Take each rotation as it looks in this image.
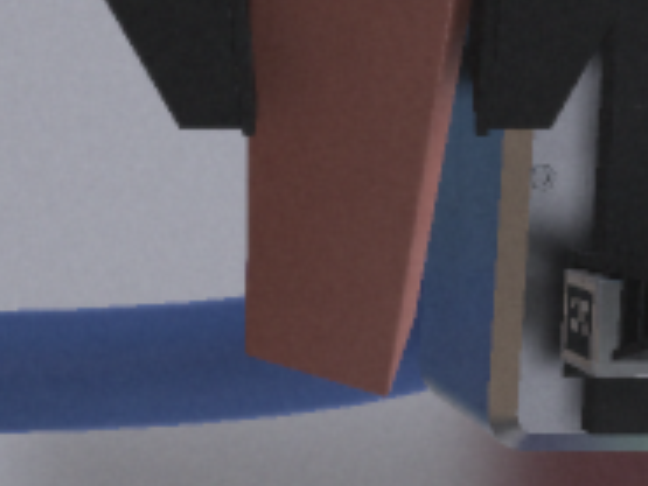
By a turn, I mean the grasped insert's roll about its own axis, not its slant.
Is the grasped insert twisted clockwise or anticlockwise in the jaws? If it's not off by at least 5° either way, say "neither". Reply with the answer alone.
Clockwise
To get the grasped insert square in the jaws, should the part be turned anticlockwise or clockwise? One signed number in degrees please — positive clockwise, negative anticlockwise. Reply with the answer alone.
-17
